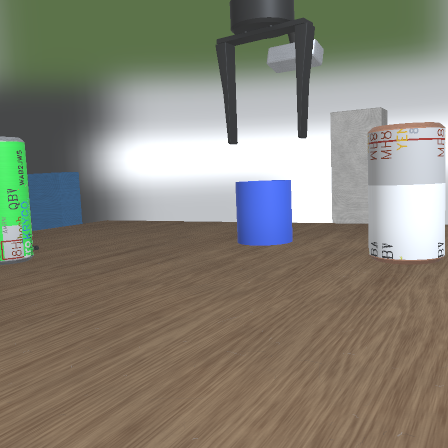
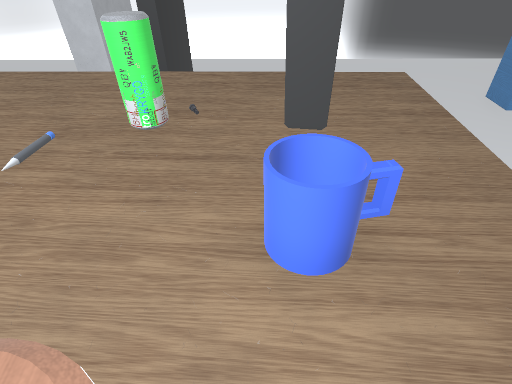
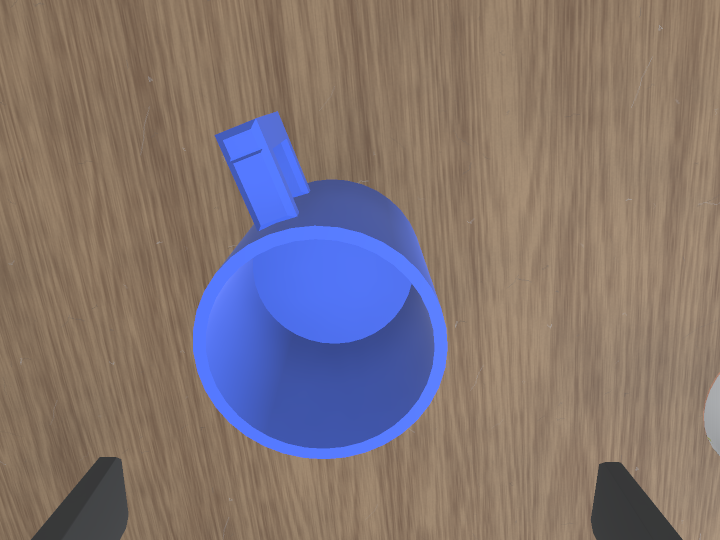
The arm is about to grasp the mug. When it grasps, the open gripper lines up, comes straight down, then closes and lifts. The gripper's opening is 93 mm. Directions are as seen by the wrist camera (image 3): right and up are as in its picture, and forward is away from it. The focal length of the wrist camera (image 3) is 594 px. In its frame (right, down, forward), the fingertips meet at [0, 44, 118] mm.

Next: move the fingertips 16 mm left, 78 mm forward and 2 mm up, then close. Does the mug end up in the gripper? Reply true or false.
false

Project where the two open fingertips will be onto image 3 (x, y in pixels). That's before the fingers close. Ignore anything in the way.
[171, 393] and [453, 396]

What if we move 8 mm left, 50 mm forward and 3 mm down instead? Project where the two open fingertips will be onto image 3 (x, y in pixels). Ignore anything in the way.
[165, 432] and [494, 435]
